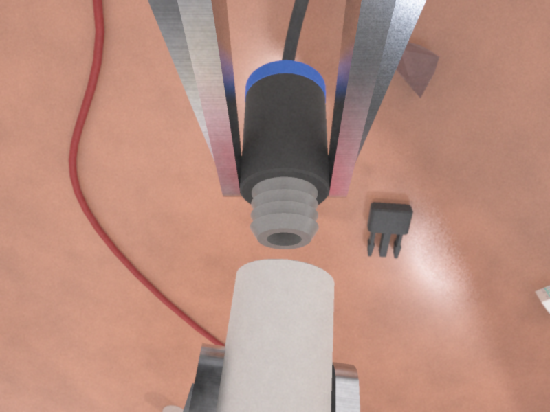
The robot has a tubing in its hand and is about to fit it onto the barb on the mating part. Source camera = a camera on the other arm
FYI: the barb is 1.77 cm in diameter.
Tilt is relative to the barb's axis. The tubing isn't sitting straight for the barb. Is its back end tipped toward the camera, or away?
Toward

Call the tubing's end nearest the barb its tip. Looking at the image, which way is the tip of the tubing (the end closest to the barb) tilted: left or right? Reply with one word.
right

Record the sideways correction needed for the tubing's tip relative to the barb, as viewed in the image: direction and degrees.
Left, 4.6°

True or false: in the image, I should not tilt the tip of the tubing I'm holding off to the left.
False

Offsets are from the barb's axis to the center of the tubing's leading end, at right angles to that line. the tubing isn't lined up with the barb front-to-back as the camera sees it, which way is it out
forward, toward the camera

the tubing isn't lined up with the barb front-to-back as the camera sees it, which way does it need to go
back, away from the camera

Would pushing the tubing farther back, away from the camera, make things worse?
No
